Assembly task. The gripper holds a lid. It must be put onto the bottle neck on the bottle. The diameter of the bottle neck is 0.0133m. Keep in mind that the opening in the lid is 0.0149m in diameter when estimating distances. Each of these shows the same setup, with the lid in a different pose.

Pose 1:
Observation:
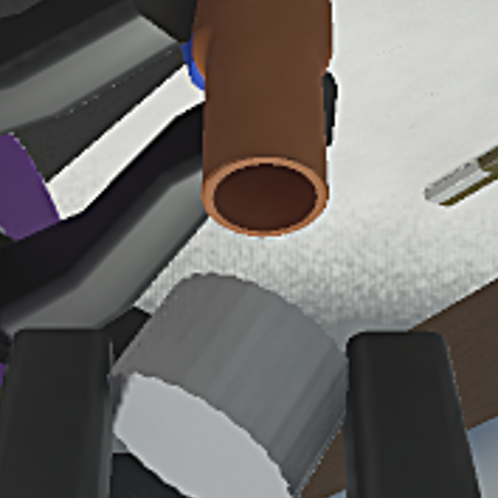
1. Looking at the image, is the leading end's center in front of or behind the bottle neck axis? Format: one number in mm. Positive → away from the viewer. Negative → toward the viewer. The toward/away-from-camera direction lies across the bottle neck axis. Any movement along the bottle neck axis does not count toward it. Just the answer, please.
-0.1
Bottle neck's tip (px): (265, 198)
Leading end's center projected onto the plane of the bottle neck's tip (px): (259, 198)
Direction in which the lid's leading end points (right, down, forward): [0.52, -0.69, 0.51]
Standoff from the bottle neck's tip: 18.7 mm

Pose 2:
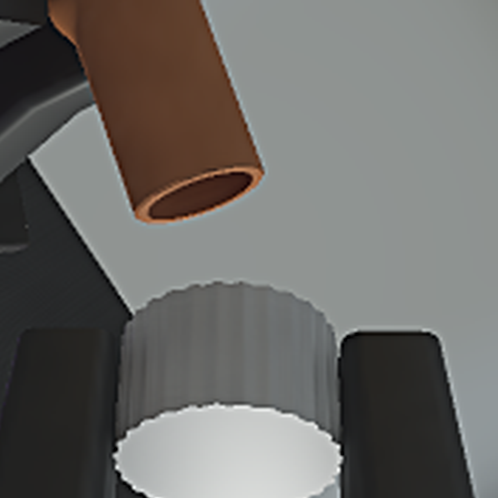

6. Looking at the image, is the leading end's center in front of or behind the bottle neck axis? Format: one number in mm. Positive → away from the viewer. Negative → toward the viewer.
1.2

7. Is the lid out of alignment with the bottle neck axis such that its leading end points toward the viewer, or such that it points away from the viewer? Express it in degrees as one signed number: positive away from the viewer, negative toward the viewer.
26
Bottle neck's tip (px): (200, 196)
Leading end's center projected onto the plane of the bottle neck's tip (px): (180, 207)
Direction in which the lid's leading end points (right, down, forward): [0.02, -0.79, 0.61]
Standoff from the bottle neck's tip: 14.5 mm

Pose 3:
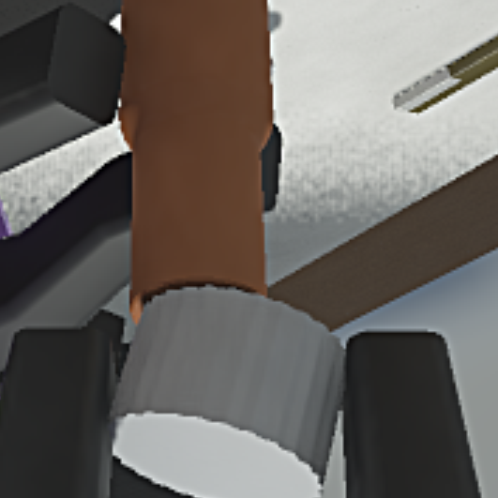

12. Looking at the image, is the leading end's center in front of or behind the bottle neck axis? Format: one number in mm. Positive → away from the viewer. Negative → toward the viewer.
-0.2

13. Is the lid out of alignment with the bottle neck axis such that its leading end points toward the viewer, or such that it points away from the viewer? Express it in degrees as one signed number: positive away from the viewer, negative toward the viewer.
0
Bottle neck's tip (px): (198, 313)
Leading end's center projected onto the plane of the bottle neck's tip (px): (243, 311)
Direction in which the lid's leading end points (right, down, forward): [0.25, -0.84, 0.49]
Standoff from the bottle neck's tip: 3.4 mm

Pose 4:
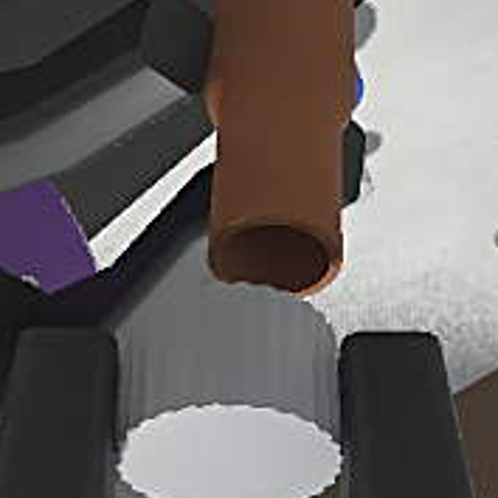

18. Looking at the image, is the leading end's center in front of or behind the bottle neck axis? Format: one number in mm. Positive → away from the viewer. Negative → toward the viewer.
2.7

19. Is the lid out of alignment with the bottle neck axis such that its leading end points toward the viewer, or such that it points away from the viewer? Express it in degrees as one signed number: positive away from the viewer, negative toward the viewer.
-2
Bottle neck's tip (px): (274, 261)
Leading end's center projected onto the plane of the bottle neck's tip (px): (233, 276)
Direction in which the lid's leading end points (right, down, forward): [0.02, -0.79, 0.61]
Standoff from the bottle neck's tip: 8.4 mm

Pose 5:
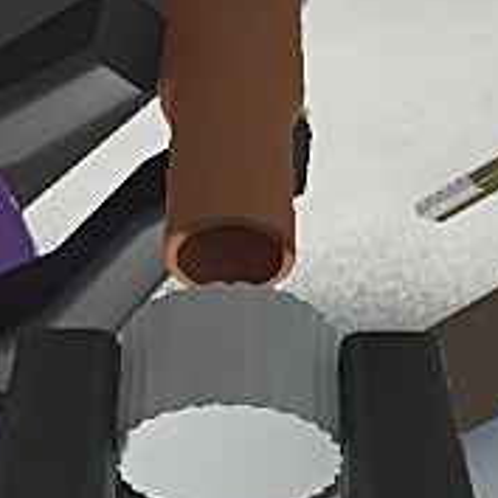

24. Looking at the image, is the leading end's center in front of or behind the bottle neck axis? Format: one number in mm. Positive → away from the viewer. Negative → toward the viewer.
0.0

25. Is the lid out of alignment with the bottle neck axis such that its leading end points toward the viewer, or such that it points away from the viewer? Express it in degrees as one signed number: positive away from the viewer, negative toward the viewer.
0
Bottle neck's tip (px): (229, 259)
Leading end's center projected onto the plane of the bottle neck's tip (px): (229, 259)
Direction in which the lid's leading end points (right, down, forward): [0.02, -0.79, 0.61]
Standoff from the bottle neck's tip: 10.4 mm

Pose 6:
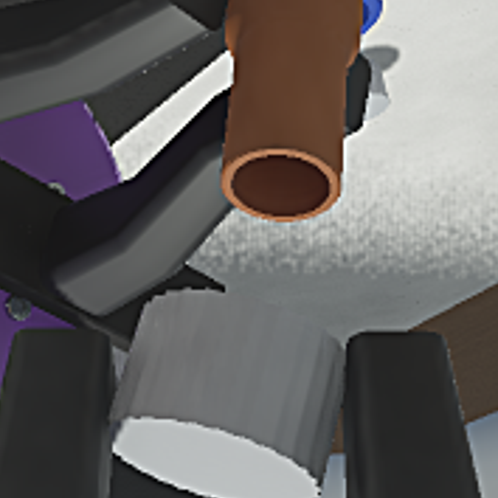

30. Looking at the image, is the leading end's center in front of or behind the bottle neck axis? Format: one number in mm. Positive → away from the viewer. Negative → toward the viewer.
-5.2

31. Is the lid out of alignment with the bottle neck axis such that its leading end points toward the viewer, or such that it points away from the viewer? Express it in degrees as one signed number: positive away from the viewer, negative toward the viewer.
-7
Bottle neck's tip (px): (280, 186)
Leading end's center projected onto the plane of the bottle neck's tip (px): (262, 154)
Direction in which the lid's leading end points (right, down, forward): [0.27, -0.86, 0.44]
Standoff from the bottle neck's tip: 23.1 mm
